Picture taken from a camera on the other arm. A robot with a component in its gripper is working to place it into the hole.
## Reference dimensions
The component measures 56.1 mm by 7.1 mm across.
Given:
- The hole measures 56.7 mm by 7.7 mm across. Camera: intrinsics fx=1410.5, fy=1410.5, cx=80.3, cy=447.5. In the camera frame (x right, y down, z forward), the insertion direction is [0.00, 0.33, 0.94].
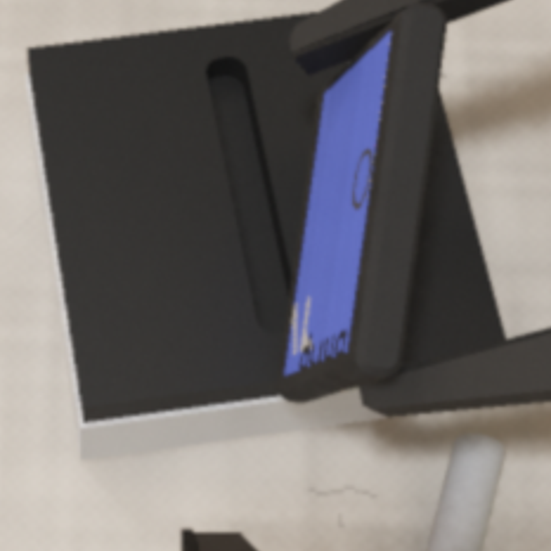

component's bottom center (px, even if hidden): (315, 243)
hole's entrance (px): (251, 190)
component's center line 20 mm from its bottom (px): (356, 216)
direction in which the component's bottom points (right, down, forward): [-0.16, 0.07, 0.98]
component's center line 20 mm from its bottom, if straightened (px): (334, 184)
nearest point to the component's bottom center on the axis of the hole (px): (255, 171)
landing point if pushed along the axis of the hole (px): (309, 261)
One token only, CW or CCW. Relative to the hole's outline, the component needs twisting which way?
CCW
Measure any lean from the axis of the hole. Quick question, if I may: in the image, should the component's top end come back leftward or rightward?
It should come back 13° leftward.
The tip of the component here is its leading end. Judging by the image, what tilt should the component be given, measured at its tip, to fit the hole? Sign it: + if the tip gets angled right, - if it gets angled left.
13°
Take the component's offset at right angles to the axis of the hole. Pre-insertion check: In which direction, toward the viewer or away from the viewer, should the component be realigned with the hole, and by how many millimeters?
Away from the viewer, 11.0 mm
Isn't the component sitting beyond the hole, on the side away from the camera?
No
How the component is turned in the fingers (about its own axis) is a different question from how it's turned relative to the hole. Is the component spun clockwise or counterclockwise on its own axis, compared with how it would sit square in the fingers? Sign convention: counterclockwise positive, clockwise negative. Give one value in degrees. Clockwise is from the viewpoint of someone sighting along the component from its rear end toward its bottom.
-16
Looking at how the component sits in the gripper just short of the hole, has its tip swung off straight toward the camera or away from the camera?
Its tip has swung 12° away from the camera.
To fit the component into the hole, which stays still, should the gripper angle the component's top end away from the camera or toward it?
Angle the top end 12 degrees away from the camera.
